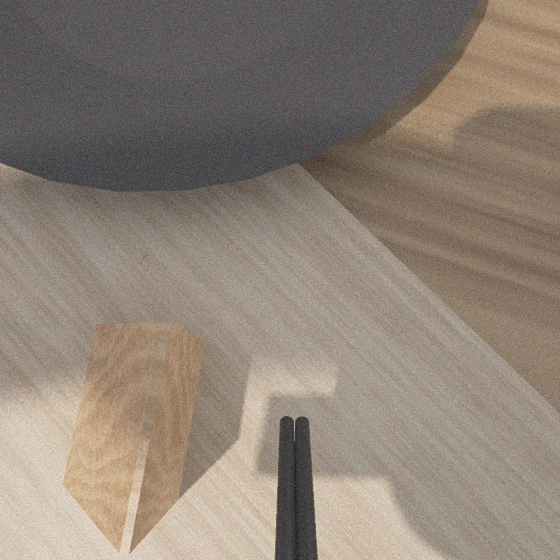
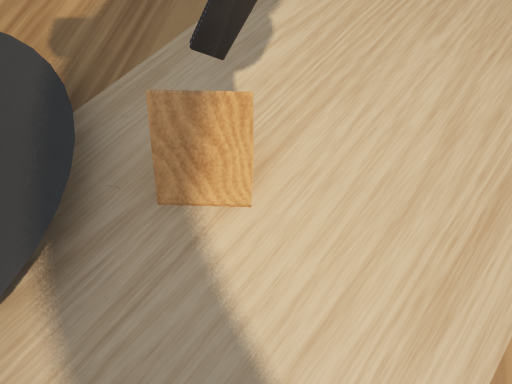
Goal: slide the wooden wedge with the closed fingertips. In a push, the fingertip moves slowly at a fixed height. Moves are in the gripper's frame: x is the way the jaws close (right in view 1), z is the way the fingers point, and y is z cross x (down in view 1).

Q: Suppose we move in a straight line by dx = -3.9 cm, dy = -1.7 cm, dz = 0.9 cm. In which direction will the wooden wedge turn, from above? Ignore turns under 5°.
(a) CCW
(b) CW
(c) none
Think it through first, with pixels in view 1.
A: The push goes from (293, 450) to (131, 362).
In view 1, it goes mostly left.
The center of mass is at (137, 415). Projected to the push's height, it's at (104, 423).
The push's line passes above the center of mass.
Pushing left, above the center of mass, turns it counterclockwise.
Answer: a

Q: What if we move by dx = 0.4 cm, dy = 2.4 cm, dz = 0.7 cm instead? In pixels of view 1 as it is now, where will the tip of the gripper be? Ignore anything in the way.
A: (309, 515)

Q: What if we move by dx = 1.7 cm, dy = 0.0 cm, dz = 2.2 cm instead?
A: (356, 401)
